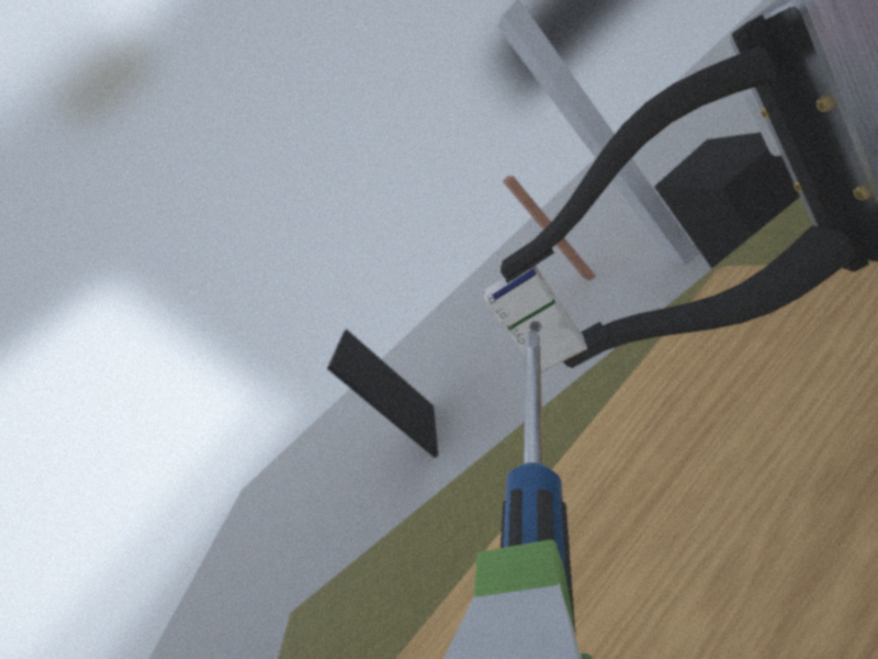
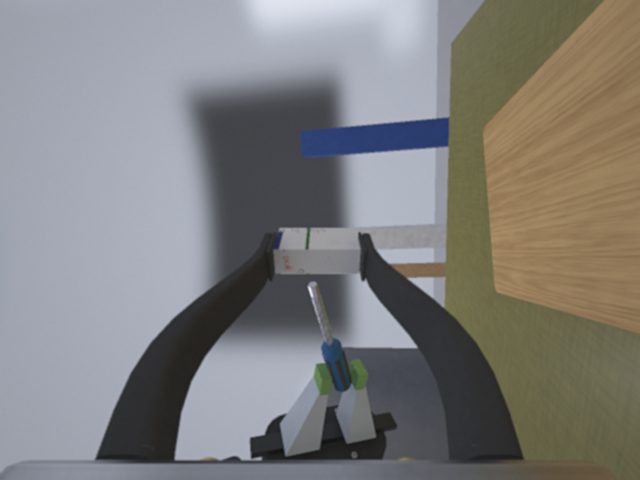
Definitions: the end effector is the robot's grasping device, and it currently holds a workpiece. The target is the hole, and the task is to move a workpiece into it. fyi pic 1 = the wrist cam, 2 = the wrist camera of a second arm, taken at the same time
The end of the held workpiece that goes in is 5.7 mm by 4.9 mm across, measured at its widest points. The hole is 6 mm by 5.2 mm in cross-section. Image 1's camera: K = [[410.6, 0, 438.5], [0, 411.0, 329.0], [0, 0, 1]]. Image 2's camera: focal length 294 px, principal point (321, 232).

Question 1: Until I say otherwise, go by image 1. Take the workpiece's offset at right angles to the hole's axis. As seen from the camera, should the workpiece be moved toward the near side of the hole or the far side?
far
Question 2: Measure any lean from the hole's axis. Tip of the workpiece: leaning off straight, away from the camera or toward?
Toward
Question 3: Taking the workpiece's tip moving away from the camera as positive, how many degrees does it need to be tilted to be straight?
14°
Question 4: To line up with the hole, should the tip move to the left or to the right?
right
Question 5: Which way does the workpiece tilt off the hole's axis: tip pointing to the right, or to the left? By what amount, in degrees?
right, 3°
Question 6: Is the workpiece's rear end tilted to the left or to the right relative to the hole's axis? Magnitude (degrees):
left, 3°
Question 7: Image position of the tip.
(532, 335)
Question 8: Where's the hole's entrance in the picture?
(535, 326)
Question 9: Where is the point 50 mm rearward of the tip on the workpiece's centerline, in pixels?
(533, 437)
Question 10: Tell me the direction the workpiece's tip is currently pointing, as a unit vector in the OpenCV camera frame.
[0.17, -0.62, 0.76]
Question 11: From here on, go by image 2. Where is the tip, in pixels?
(312, 284)
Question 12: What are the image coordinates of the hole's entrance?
(318, 262)
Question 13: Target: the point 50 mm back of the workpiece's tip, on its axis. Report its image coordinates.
(327, 334)
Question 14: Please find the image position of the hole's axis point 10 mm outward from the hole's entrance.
(318, 276)
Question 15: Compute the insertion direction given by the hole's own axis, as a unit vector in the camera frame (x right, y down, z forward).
[0.00, -0.90, -0.45]
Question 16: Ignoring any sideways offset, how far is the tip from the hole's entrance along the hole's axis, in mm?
15.4 mm
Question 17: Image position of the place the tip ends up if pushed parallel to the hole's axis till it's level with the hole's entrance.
(312, 262)
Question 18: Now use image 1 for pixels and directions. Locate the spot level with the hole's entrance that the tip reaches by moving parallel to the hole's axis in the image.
(531, 320)
